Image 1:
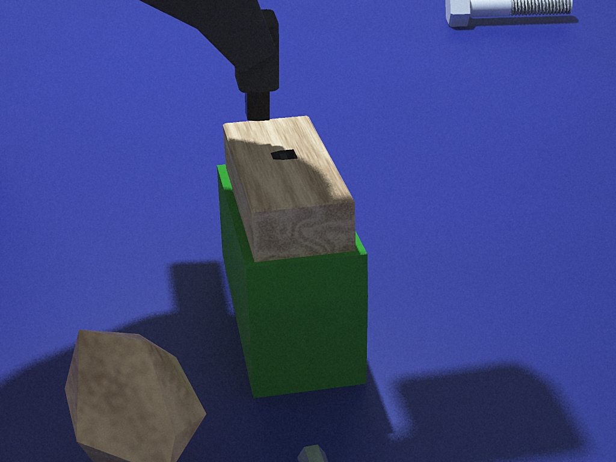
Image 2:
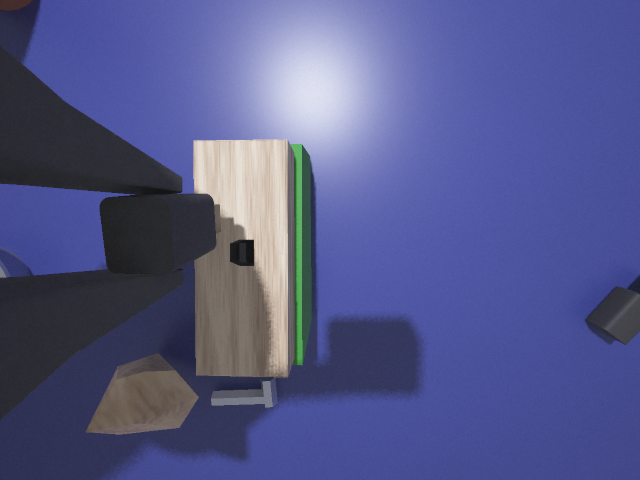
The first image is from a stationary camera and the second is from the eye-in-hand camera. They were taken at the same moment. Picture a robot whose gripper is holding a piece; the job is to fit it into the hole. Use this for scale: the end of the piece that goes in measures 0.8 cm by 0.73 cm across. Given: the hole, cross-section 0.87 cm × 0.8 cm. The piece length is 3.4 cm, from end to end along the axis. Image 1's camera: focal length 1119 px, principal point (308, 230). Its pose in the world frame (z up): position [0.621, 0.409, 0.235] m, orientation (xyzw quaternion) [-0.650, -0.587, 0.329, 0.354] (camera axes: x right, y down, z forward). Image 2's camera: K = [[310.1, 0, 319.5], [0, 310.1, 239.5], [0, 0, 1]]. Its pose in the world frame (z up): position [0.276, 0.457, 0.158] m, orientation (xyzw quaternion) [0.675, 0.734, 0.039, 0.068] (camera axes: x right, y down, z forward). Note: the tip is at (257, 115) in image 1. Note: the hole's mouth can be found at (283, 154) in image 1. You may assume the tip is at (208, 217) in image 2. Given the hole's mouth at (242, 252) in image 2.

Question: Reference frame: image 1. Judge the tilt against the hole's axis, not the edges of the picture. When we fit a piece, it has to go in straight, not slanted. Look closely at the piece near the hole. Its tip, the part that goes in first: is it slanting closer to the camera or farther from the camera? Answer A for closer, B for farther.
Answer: B
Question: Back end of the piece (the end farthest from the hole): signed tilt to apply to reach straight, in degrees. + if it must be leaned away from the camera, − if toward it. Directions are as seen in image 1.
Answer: 8°
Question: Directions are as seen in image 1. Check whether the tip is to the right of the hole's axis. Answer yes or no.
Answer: No
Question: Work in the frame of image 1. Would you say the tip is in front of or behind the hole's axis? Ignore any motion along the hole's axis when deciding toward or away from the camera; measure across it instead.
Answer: Behind
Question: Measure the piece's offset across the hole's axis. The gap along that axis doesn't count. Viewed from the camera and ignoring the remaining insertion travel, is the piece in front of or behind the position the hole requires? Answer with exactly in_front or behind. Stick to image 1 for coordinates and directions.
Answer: behind
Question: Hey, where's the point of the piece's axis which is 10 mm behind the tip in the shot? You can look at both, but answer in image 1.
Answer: (256, 88)
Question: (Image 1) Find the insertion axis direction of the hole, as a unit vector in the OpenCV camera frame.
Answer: [0.03, 0.90, 0.43]
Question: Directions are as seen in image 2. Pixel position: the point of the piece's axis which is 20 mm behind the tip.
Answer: (175, 226)
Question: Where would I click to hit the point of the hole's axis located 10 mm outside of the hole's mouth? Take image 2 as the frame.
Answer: (232, 255)
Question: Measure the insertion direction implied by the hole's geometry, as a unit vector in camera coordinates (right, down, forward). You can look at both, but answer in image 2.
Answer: [0.05, -0.03, 1.00]
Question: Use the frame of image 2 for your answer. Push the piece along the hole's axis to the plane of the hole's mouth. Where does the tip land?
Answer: (221, 219)
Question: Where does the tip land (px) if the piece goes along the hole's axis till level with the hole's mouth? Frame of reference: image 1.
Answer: (258, 145)
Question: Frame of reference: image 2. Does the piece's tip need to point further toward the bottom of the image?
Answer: Yes
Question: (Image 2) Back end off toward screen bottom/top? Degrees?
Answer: Toward screen bottom, 8°
